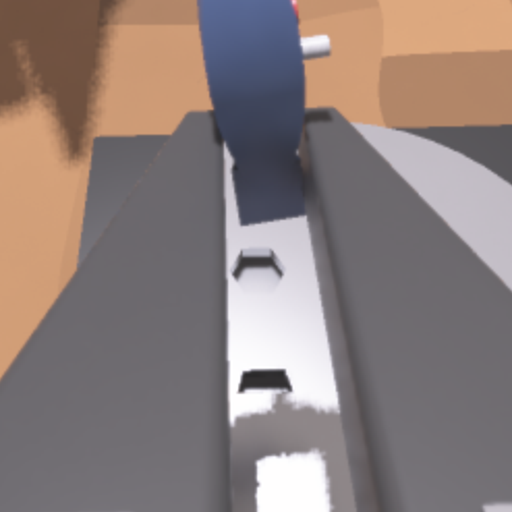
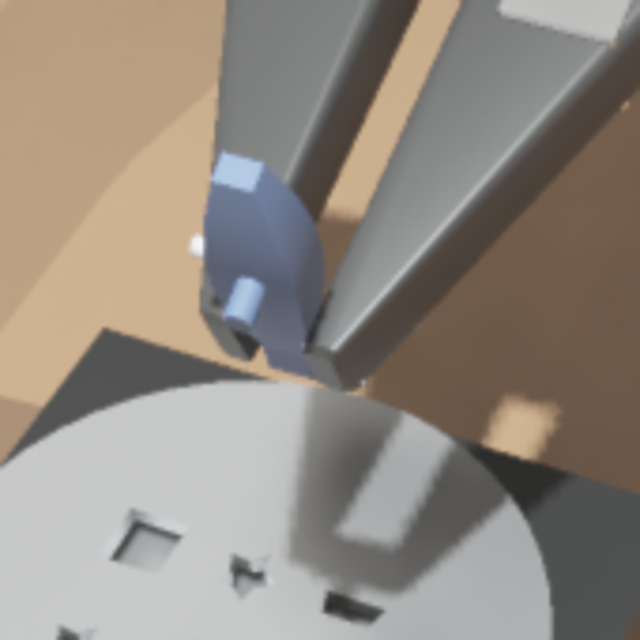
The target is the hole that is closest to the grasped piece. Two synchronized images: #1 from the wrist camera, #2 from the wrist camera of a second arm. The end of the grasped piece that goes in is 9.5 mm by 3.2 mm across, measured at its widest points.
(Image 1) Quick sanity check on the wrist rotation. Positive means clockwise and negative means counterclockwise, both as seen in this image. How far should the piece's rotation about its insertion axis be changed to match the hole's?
5°
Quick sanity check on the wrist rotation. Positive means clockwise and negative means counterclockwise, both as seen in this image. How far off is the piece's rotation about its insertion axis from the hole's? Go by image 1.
-5°
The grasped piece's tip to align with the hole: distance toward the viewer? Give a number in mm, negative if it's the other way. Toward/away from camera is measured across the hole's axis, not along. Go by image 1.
0.2
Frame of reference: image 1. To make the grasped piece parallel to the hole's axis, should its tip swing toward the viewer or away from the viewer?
Away
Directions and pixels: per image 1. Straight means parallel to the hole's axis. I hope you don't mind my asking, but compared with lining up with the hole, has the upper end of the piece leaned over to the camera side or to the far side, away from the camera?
Far side
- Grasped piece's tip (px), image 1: (271, 213)
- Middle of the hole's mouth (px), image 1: (264, 381)
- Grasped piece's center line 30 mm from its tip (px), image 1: (247, 30)
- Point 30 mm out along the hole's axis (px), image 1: (267, 310)
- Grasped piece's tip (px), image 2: (298, 366)
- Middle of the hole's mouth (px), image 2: (350, 610)
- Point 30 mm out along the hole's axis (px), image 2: (327, 497)
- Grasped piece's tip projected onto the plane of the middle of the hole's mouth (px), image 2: (350, 611)
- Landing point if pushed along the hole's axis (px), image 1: (263, 380)
